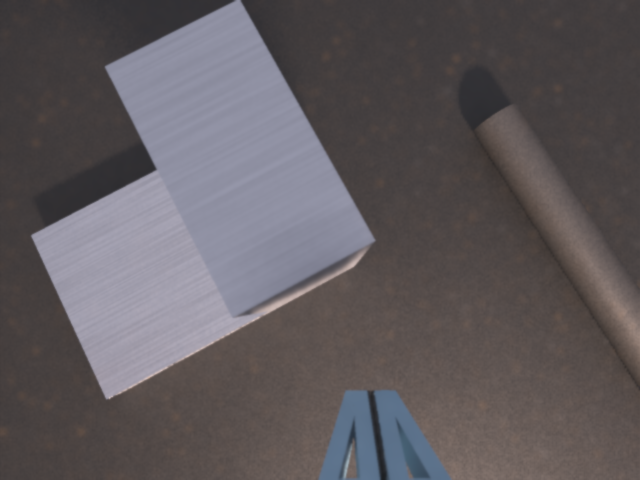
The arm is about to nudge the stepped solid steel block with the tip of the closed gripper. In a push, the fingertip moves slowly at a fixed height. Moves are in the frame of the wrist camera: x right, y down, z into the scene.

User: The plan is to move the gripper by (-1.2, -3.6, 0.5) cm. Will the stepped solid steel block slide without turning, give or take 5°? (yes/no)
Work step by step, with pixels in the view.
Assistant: The push goes from (370, 398) to (319, 242).
In the view, it goes mostly up.
The center of mass is at (232, 213). Projected to the push's height, it's at (213, 196).
The push's line passes right of the center of mass.
Pushing up, right of the center of mass, turns it counterclockwise.
Answer: no
